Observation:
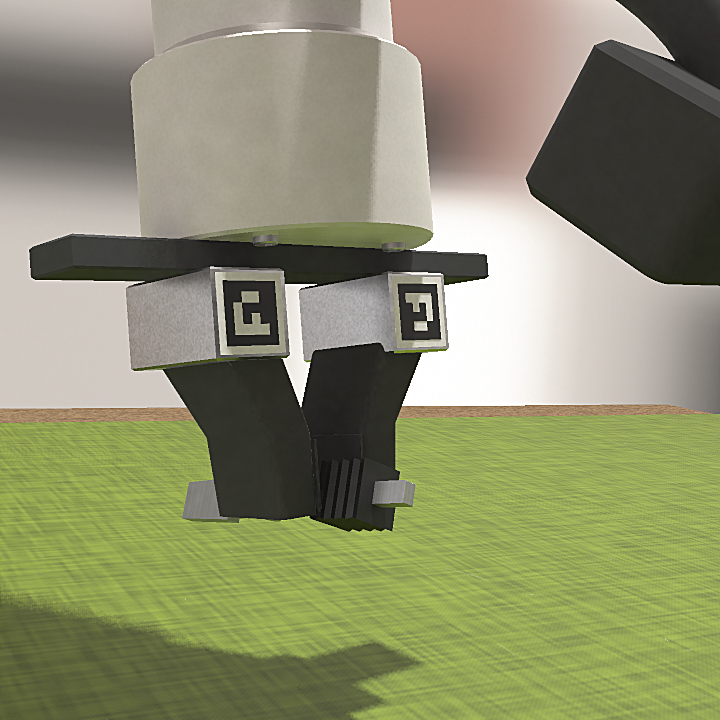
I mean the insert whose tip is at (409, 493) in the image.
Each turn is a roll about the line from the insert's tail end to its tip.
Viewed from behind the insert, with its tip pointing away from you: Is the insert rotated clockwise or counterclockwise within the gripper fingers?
counterclockwise

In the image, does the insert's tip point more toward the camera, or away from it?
toward

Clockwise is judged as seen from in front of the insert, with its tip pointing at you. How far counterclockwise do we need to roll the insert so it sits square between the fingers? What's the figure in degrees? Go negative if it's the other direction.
20.8
